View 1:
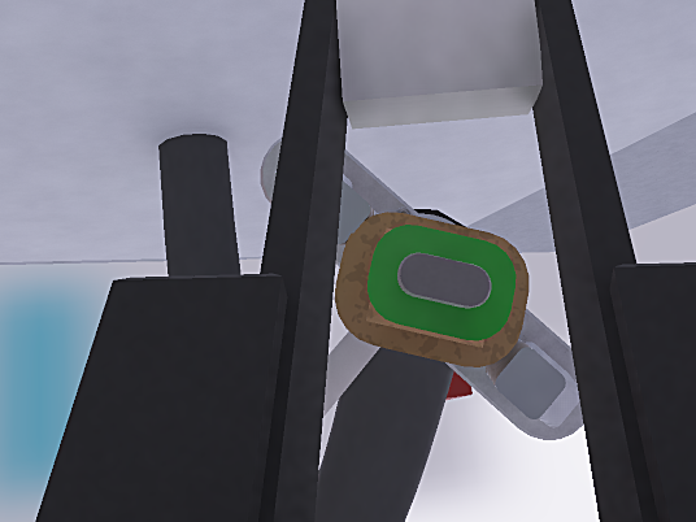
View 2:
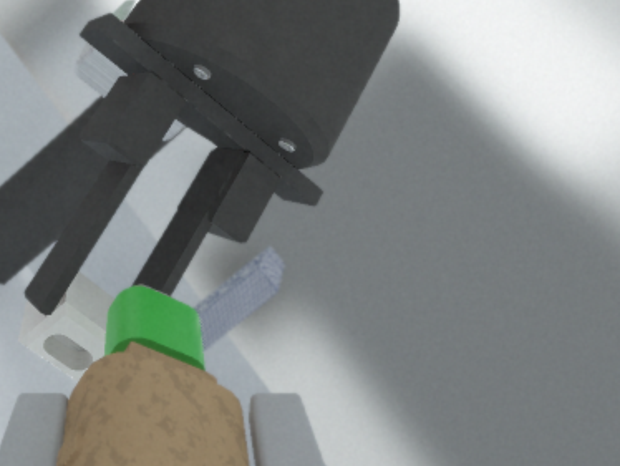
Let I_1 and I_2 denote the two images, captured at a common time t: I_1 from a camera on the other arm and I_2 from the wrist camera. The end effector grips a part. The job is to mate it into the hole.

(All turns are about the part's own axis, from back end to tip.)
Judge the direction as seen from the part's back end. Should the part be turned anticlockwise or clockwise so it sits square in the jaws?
anticlockwise

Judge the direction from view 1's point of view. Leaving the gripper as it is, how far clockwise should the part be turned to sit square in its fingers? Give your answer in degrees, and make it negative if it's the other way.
29
